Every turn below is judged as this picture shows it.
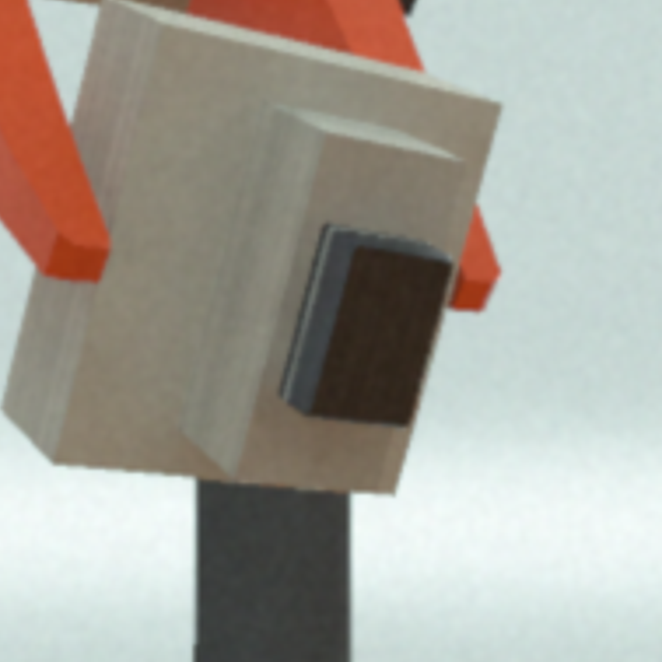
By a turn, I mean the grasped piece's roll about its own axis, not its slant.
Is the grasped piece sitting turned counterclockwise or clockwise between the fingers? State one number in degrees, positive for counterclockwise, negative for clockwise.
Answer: -4

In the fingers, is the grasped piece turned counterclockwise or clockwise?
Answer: Clockwise
